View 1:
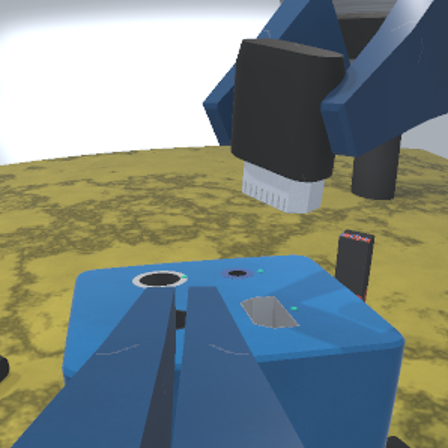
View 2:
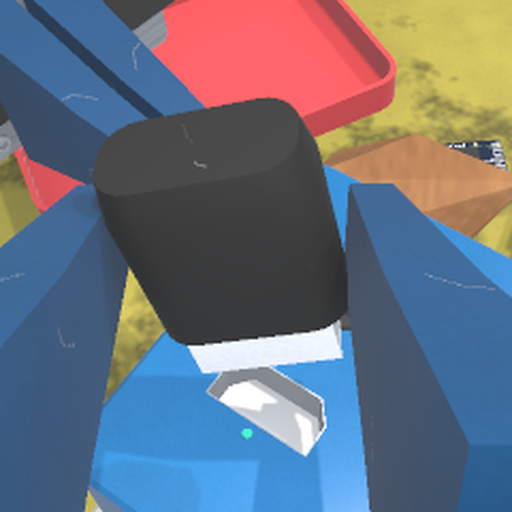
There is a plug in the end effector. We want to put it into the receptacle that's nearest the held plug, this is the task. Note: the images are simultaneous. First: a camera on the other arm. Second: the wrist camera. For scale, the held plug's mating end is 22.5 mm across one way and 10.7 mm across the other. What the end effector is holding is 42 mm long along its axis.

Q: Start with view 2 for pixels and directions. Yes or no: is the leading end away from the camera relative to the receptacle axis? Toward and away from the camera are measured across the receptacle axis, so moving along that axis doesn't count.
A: No
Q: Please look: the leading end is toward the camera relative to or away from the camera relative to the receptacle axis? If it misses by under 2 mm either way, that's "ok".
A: Toward
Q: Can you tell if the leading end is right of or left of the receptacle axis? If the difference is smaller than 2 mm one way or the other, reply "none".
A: none
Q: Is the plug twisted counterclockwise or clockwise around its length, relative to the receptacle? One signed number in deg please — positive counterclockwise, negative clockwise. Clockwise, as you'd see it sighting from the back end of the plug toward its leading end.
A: +34
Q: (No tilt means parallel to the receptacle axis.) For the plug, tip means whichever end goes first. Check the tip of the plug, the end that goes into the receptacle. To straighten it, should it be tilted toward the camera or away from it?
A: Away from it
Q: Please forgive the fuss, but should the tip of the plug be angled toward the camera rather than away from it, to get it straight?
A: No
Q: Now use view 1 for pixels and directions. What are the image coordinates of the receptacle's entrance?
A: (266, 311)
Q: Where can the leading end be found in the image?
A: (276, 198)
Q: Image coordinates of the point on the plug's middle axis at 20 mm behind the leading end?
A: (283, 129)
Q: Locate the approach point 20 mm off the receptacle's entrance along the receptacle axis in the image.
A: (268, 245)
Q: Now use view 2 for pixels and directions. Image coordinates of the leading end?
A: (271, 339)
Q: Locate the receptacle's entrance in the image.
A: (271, 400)
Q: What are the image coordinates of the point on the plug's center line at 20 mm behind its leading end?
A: (240, 260)
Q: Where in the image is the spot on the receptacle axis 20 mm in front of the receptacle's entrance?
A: (272, 357)
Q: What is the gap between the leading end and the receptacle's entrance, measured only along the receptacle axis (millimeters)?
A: 33.0 mm
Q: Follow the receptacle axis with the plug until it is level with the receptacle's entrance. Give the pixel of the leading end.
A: (270, 414)
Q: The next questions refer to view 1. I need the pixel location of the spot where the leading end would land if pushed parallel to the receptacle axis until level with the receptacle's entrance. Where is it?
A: (273, 309)
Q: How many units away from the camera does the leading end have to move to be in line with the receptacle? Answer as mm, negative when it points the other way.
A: -2.1
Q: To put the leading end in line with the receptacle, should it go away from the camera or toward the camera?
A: Toward
